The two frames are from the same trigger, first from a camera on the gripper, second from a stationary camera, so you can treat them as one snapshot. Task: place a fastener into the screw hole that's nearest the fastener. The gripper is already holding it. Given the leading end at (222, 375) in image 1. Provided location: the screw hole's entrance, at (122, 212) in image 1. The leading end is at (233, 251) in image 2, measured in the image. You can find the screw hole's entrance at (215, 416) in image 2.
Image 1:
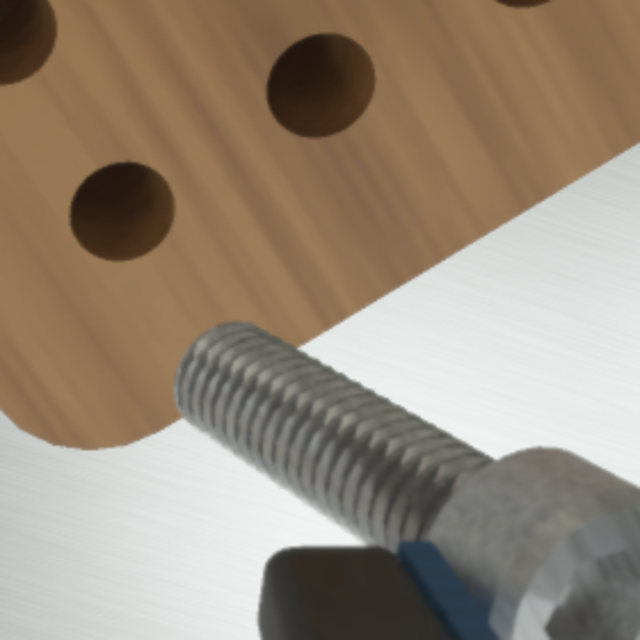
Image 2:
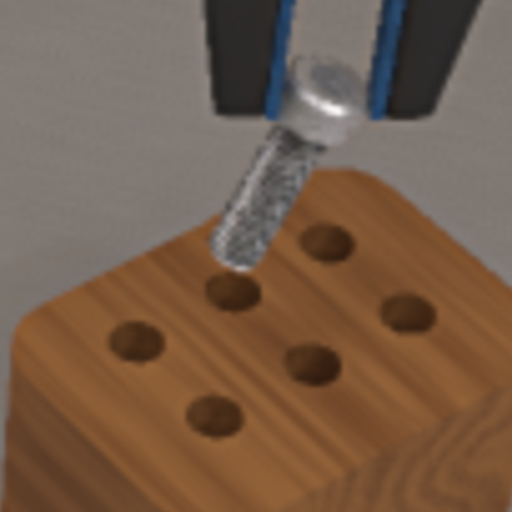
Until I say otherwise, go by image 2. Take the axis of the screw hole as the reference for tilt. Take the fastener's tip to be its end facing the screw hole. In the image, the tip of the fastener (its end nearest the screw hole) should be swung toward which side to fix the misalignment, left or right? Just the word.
right
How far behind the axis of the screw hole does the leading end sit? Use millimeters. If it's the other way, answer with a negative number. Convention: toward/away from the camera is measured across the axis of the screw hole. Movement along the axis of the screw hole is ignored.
0.4
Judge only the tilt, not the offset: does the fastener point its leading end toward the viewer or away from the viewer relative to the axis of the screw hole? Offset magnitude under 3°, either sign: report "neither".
toward
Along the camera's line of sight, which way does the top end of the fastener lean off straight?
Away from the camera
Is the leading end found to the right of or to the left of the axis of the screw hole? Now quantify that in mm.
left, 0.5 mm
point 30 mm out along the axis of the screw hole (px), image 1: (213, 357)
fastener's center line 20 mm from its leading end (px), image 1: (427, 502)
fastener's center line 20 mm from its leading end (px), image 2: (292, 149)
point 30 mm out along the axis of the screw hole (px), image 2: (233, 273)
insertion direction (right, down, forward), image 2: [0.03, 0.67, 0.75]
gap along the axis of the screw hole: 33.9 mm
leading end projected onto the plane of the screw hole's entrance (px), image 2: (212, 414)
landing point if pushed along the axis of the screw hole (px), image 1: (117, 207)
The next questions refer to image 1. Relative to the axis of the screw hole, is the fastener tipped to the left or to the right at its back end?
right
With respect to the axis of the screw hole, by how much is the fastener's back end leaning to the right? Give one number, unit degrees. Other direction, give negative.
18.8
